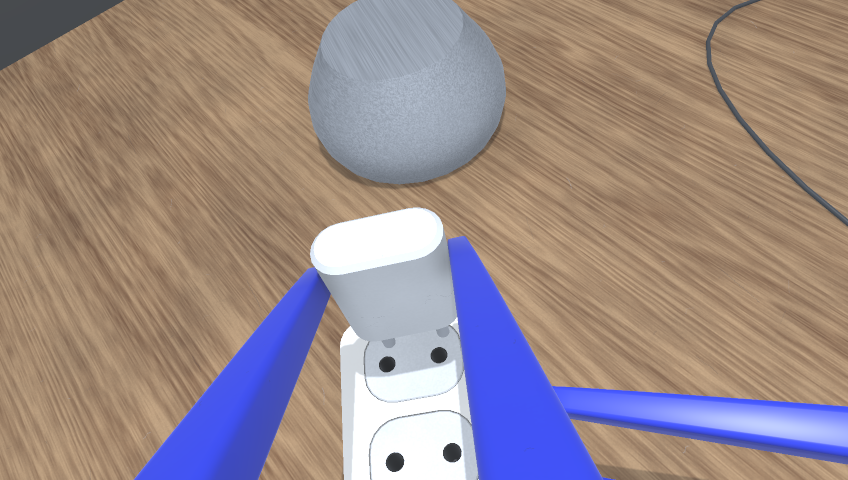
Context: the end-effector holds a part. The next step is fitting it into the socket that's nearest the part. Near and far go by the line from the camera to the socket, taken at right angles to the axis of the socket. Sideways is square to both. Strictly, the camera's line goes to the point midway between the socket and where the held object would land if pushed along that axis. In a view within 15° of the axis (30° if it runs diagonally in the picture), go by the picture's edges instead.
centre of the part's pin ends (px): [416, 337]
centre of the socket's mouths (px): [413, 359]
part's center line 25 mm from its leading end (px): [402, 304]
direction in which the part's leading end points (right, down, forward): [0.16, 0.56, 0.81]
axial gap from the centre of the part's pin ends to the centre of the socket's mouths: 11 mm
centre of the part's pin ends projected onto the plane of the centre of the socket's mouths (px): [421, 350]
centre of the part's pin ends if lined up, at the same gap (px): [407, 347]
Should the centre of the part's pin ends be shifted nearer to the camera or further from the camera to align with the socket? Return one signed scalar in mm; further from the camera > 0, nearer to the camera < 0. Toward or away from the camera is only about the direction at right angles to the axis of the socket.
-2
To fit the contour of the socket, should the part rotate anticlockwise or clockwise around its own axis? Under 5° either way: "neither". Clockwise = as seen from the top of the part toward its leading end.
neither
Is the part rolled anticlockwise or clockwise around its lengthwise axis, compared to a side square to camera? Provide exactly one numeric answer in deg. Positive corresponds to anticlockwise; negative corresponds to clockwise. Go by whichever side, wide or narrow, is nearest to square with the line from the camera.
-13
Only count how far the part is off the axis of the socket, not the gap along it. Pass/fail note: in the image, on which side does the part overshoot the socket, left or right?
Right
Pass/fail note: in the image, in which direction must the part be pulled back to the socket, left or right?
Left
